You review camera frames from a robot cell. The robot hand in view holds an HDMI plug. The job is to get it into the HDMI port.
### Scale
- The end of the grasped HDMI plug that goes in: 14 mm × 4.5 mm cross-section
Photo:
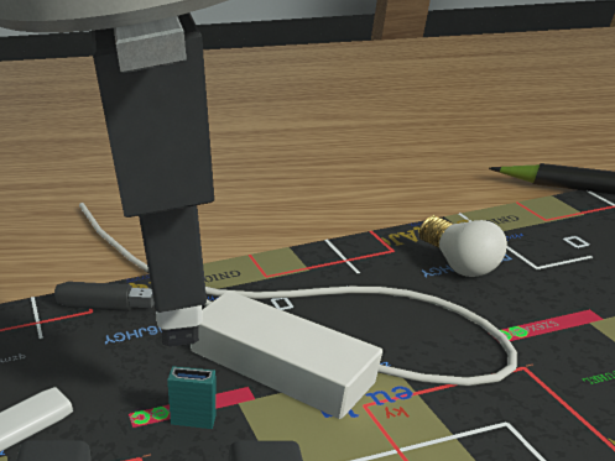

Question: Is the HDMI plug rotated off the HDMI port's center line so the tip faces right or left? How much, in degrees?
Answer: 0°

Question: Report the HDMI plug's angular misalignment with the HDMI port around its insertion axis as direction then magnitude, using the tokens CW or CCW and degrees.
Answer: CCW 18

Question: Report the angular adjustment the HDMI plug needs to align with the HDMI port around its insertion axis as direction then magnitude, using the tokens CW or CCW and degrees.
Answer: CW 18

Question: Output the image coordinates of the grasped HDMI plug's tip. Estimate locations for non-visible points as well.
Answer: (180, 342)

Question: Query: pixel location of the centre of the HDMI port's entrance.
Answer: (191, 374)

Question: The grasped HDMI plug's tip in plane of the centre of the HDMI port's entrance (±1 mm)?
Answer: No

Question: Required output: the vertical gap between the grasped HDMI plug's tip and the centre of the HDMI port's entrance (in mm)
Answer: 15.2

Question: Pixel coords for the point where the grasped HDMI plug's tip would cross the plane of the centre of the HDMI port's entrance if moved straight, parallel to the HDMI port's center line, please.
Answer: (182, 373)

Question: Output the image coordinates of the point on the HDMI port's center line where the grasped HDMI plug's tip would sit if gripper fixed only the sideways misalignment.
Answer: (190, 343)
